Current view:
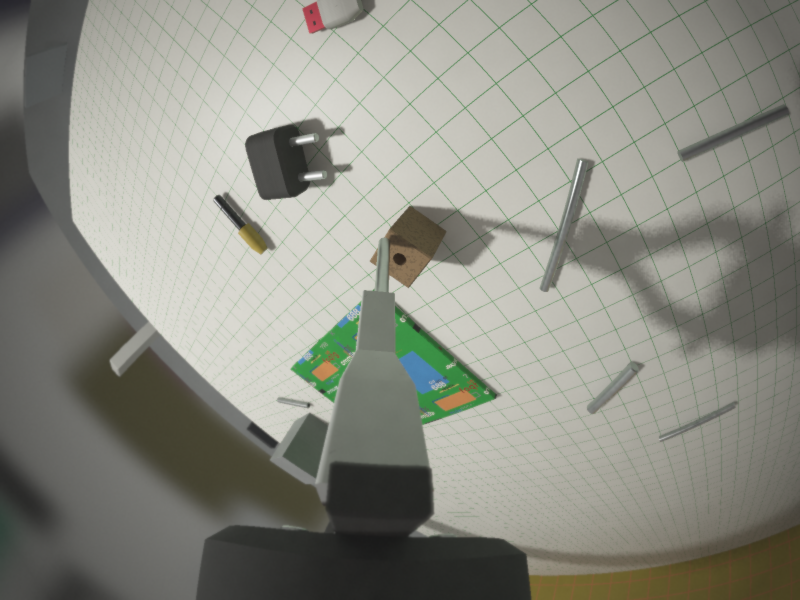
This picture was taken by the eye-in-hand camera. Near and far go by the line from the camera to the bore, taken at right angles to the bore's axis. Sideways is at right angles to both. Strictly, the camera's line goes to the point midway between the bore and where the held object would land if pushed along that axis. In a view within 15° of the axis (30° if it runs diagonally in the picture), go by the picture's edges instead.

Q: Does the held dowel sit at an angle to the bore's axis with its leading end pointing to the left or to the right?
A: Left
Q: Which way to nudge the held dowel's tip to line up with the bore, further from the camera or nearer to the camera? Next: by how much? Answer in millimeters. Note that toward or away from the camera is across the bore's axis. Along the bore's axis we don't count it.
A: 4.6 mm further
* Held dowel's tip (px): [384, 242]
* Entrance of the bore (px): [399, 259]
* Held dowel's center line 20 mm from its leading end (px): [382, 271]
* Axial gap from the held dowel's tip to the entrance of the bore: 3.0 mm
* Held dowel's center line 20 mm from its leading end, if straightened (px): [364, 266]
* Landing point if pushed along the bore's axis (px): [387, 239]
